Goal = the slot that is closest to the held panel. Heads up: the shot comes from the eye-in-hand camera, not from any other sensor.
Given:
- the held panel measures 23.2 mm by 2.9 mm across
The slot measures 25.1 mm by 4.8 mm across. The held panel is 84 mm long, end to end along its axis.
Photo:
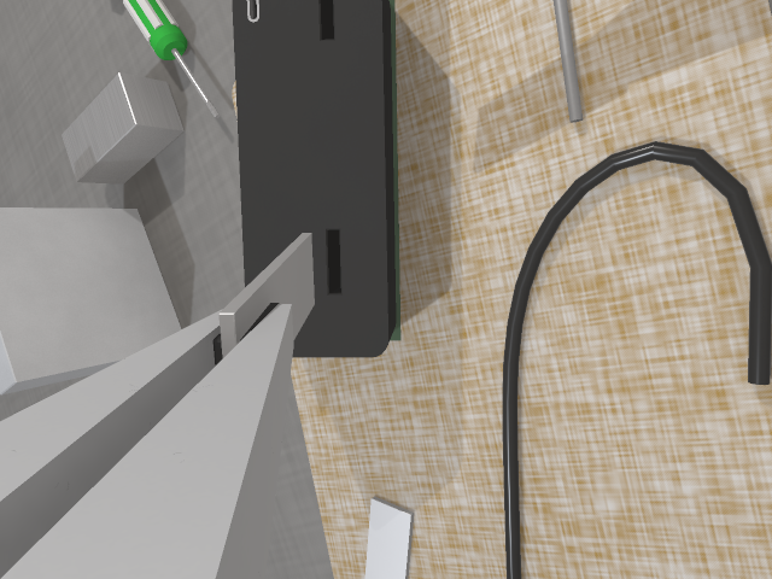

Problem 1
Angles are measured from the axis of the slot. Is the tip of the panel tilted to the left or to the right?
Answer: The tip is tilted to the left.

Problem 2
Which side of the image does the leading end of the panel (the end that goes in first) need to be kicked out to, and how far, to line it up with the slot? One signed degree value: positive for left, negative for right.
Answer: -2°

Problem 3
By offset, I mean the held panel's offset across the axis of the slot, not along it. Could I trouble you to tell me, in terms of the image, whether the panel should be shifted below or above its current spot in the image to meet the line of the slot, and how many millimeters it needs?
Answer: Below, 0.9 mm

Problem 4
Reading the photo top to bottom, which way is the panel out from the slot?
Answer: Toward the top

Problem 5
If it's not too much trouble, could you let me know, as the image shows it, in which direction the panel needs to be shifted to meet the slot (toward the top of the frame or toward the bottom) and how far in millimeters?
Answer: Toward the bottom of the frame, 0.9 mm

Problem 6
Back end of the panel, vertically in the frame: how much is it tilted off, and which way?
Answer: 9°, down

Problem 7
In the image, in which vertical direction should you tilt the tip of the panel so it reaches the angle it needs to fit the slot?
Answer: Down
